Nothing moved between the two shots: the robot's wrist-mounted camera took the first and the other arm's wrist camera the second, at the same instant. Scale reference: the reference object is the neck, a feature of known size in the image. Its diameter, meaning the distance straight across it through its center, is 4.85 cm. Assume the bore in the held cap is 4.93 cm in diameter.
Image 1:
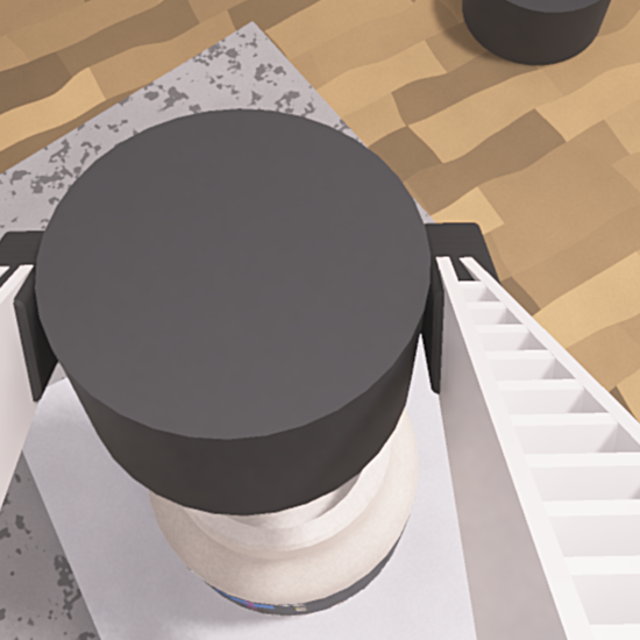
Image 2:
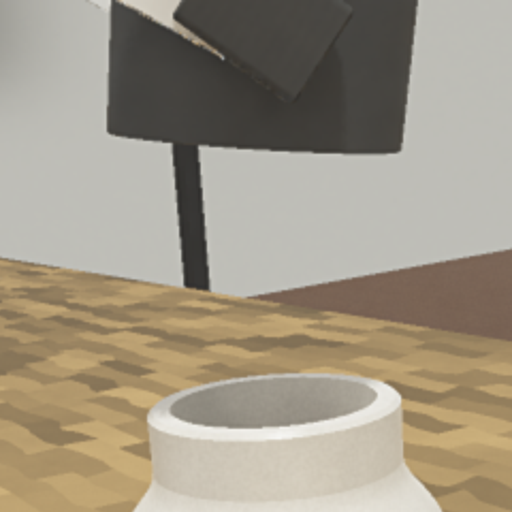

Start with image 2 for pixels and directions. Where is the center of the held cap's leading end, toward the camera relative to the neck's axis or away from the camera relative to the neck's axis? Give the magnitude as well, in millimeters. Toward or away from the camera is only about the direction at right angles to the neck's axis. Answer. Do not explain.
away, 1 mm
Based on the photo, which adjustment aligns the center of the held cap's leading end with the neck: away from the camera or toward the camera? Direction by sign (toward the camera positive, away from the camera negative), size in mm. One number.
1
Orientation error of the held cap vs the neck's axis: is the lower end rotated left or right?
left
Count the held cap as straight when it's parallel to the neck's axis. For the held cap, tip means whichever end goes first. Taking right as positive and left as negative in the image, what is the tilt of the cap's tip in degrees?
-8.3°
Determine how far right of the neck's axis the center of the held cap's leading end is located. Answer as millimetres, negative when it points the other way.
0
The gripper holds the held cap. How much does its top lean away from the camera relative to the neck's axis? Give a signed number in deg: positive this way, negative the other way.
-0.5
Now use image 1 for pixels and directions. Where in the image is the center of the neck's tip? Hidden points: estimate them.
(275, 431)
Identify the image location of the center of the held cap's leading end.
(248, 357)
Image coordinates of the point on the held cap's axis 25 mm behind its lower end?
(236, 273)
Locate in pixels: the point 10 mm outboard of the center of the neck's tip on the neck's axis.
(272, 418)
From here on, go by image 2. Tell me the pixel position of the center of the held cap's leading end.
(253, 141)
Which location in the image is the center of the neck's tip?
(272, 400)
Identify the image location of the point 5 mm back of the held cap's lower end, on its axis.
(255, 112)
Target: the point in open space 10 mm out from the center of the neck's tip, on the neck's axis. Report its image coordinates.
(269, 349)
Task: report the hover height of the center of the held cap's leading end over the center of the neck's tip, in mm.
48 mm
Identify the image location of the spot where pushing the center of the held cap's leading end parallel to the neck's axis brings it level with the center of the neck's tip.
(271, 399)
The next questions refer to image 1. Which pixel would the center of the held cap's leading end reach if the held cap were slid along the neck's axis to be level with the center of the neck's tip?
(268, 432)
